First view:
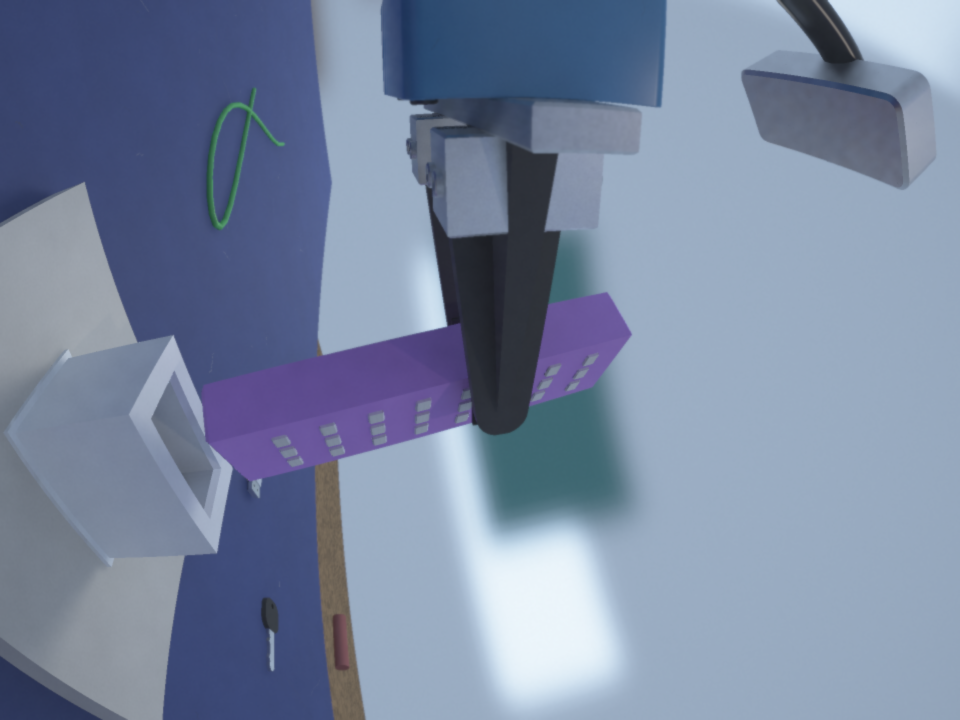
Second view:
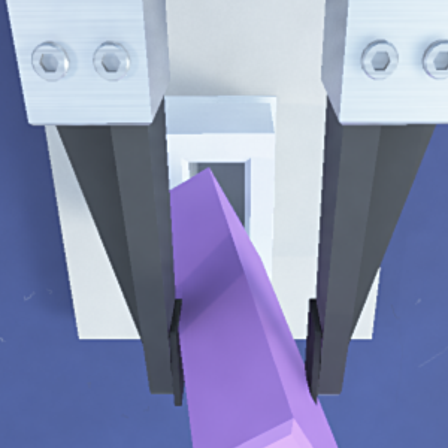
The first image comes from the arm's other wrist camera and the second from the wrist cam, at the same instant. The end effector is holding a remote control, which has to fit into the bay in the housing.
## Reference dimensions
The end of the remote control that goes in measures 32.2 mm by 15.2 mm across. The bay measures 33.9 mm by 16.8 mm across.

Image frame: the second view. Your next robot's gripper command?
Swing the remote control's tail end 9° left, pivoting on its tip. Twist it 28° clockwise, as seen from its tail end. Move the remote control 1.1 mm right and 2.0 mm to the far side. Then slide it straight in.
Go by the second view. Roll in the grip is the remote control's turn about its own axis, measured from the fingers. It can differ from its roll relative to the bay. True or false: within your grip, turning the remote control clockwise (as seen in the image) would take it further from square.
False
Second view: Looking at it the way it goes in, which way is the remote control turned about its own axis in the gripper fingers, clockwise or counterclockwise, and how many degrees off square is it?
28° counterclockwise
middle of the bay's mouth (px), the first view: (190, 447)
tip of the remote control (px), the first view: (223, 438)
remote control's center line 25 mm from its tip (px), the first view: (311, 416)
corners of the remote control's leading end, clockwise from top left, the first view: (201, 393), (237, 436), (244, 477), (205, 441)
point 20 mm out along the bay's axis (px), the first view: (255, 438)
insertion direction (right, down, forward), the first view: [-0.97, 0.15, -0.17]
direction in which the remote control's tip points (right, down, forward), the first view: [-0.93, 0.23, -0.29]
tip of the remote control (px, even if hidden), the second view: (212, 226)
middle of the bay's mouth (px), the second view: (217, 218)
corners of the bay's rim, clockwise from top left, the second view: (187, 163), (244, 163), (244, 267), (192, 268)
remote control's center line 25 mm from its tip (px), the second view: (223, 262)
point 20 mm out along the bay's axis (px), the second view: (214, 244)
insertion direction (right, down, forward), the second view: [0.01, -0.53, 0.85]
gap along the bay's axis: 11.6 mm
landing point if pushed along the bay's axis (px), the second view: (214, 211)
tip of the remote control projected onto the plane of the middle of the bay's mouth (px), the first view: (186, 443)
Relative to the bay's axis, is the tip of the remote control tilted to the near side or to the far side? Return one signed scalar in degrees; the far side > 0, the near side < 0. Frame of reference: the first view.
-7
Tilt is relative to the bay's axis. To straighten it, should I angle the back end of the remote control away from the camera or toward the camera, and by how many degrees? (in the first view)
Toward the camera, 7 degrees
